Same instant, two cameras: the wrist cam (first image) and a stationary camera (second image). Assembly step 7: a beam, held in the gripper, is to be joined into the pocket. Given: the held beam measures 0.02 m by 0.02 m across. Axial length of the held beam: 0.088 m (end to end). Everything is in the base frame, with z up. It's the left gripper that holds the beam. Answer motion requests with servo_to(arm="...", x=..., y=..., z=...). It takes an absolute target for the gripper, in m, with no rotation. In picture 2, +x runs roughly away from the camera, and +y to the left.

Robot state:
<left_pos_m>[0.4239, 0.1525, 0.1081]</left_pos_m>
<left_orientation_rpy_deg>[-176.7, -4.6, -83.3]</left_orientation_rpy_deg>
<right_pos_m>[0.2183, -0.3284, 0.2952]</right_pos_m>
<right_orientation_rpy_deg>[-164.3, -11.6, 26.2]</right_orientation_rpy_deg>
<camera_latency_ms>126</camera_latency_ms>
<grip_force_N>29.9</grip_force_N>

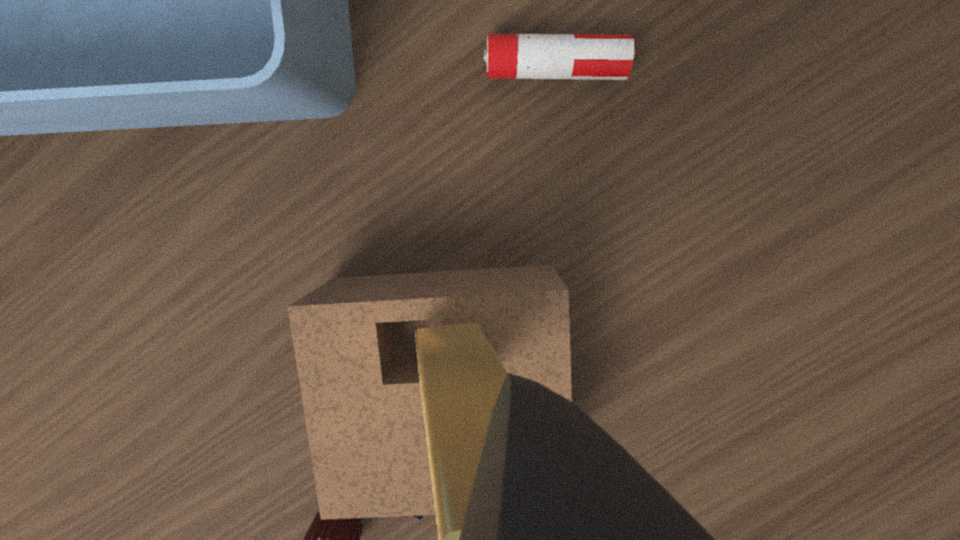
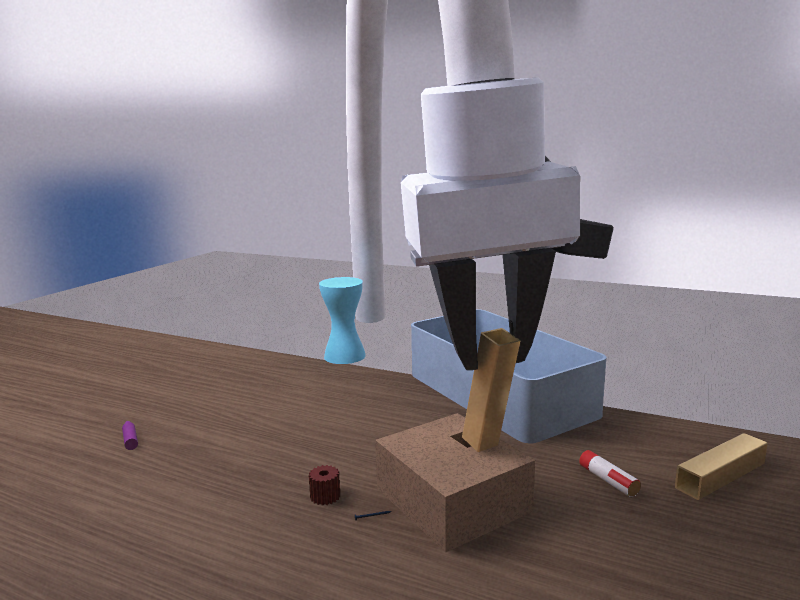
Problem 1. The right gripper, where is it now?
[0.2183, -0.3284, 0.2952]
